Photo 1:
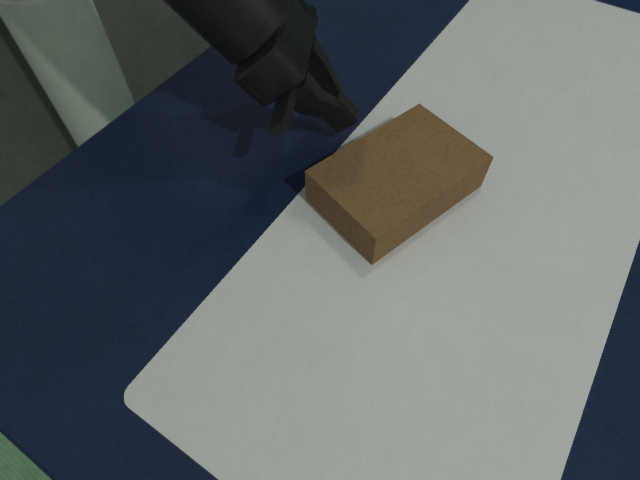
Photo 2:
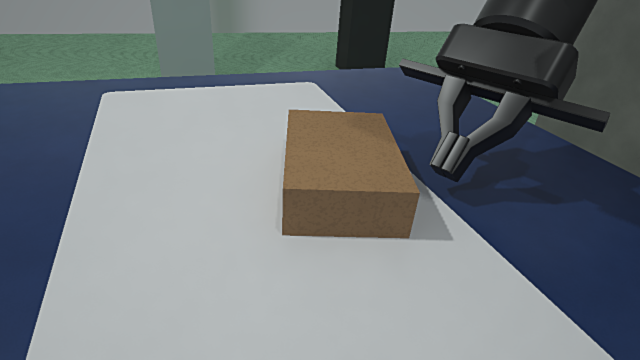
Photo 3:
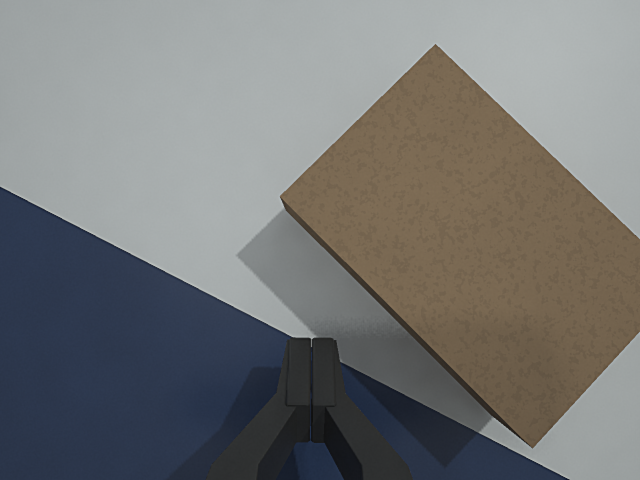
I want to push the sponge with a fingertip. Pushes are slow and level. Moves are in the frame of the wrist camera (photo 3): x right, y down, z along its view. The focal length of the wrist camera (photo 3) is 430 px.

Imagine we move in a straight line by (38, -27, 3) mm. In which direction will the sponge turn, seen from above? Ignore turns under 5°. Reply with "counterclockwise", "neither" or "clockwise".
neither
